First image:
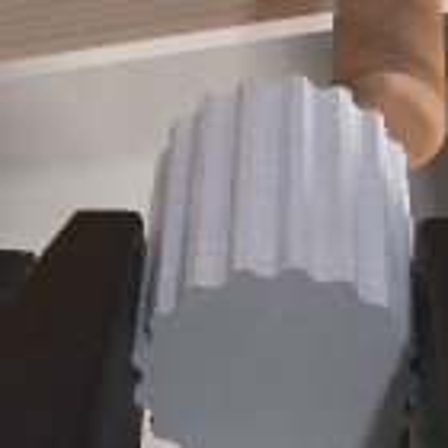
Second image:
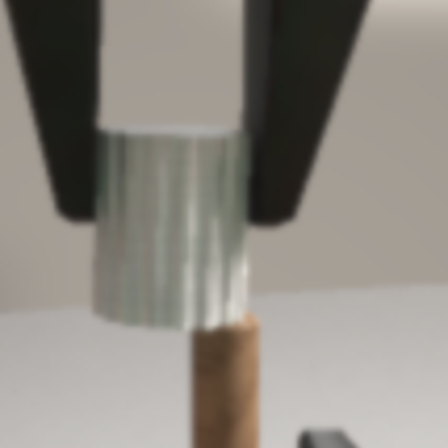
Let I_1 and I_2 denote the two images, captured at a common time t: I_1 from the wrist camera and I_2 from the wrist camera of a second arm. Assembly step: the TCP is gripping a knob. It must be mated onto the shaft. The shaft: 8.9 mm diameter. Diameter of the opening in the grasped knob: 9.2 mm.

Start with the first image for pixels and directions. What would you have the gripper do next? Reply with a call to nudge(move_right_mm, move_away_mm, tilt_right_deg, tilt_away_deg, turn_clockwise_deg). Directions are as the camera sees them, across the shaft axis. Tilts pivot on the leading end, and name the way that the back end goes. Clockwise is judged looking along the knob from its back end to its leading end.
nudge(7.5, -4.0, -3, -2, 0)
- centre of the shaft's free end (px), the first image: (386, 133)
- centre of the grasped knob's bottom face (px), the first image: (281, 182)
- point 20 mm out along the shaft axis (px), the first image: (383, 297)
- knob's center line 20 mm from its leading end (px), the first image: (277, 358)
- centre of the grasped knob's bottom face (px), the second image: (168, 312)
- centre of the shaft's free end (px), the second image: (224, 313)
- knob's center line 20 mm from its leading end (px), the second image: (173, 148)
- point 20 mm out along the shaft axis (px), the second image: (223, 155)
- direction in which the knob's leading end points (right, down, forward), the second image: [-0.03, 0.94, 0.33]
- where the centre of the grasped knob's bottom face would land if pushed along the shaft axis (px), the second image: (168, 321)
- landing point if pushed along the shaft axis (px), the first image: (282, 173)
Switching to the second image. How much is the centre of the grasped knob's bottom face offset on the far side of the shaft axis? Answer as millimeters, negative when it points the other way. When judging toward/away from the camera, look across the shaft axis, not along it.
-4.7
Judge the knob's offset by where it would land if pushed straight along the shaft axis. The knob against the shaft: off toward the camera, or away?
toward the camera
